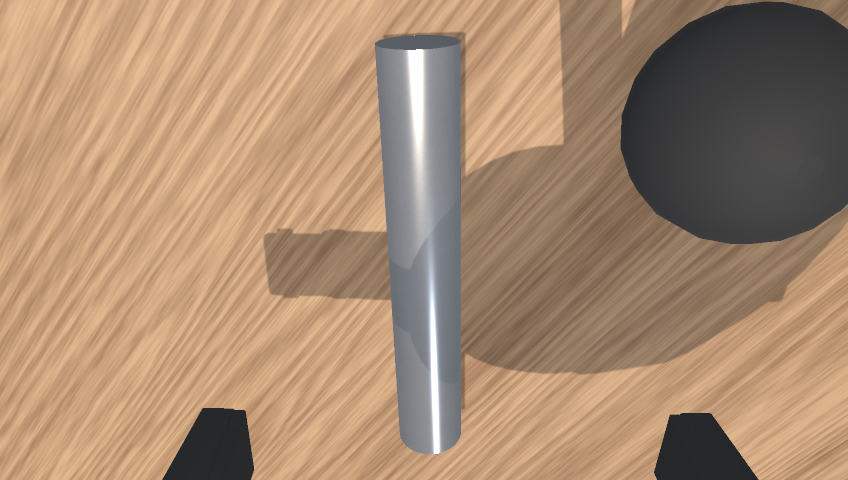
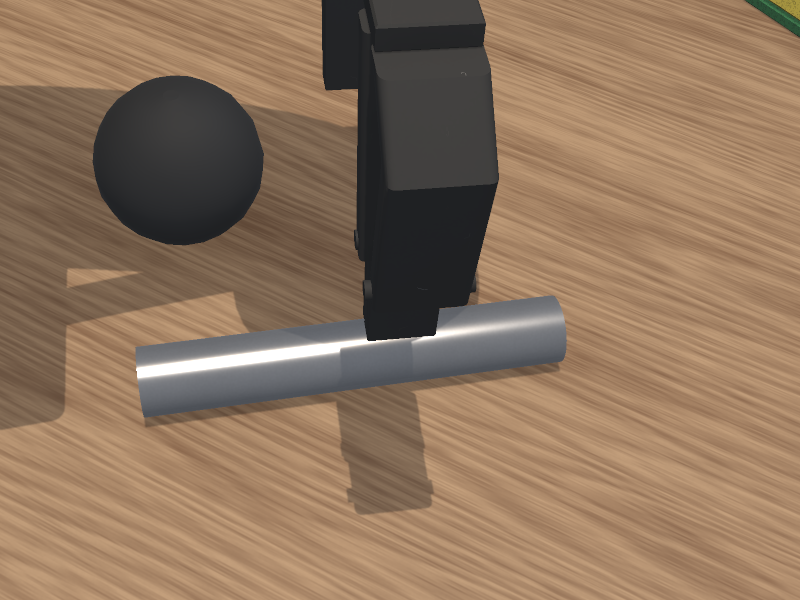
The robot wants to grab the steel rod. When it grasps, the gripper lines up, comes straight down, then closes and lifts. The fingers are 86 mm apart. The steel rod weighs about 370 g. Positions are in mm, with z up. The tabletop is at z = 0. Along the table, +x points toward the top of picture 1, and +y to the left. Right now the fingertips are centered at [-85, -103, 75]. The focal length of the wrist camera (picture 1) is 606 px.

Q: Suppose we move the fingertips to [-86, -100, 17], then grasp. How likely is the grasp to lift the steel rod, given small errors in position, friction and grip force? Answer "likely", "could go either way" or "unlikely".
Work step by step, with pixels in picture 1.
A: Open fingertips: [290, 294] and [581, 298]
Their height above the table: 17 mm
Way in: clear.
The fingers overlap it by 5 mm from their tips.
They meet a corner or a slope.
That's too steep for friction to hold.
Answer: unlikely

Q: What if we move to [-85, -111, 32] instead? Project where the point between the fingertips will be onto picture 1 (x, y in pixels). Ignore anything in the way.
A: [480, 322]

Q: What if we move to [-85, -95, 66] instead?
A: [418, 411]

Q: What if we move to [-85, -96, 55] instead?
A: [424, 379]

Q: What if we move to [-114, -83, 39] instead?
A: [376, 420]
